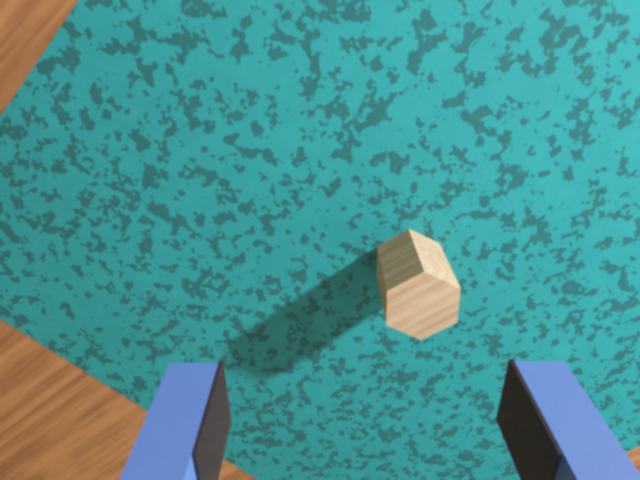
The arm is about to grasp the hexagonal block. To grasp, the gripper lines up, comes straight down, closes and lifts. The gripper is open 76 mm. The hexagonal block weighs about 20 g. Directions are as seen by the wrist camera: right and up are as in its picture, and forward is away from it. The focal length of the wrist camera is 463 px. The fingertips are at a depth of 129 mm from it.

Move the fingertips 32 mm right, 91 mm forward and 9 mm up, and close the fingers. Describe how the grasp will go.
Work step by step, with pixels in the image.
Open fingertips: (333, 309) and (494, 308)
Their height above the table: 23 mm
Way in: clear.
The fingers overlap it by 17 mm from their tips.
Width at the pads: 30 mm
Once gripped, the pads press on it head-on.
Weight: about 20 g
Center of mass: (414, 281), 10 mm horizontally from the middle of where it's gripped
The pads can hold that.
Answer: It's held firmly, and lifts cleanly.

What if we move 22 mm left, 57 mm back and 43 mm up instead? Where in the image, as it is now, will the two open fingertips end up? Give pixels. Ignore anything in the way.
(11, 232) and (501, 228)

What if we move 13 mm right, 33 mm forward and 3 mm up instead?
(283, 351) and (502, 350)

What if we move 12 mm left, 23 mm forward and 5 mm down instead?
(204, 383) and (436, 382)

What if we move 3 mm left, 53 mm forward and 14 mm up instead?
(247, 311) and (441, 310)

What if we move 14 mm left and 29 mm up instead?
(178, 288) and (452, 286)

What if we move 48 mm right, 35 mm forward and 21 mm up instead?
(382, 299) and (599, 298)
